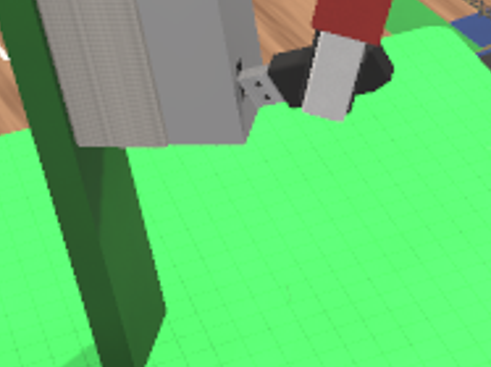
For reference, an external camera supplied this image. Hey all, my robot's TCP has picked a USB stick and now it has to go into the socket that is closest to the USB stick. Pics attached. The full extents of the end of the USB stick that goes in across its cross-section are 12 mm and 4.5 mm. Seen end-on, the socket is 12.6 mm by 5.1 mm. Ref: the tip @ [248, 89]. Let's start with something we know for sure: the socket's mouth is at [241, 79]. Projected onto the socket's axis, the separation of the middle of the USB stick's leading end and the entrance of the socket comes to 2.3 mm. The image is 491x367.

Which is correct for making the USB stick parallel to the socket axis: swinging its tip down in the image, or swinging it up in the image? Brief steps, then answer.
Tip at [248, 89]
30 mm back along its center line: [333, 70]
If it were straight, that would be at [345, 89]
The difference has a component of 18.7 px up in the image
At about 3.36 px/mm, that's 18.7 / 3.36 = 5.6 mm
Its back end leans asin(5.6 / 30) = 11° that way, so its tip points down in the image
Answer: up
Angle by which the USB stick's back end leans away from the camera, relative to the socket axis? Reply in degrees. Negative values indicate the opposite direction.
-17
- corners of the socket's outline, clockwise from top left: [239, 57], [246, 93], [242, 101], [236, 65]
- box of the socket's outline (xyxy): [236, 57, 246, 101]
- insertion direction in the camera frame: [-1.00, -0.01, 0.07]
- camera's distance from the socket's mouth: 46.1 cm
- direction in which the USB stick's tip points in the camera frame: [-0.92, 0.12, 0.38]
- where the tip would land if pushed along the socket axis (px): [241, 89]
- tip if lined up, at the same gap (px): [248, 79]
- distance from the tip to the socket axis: 2.9 mm
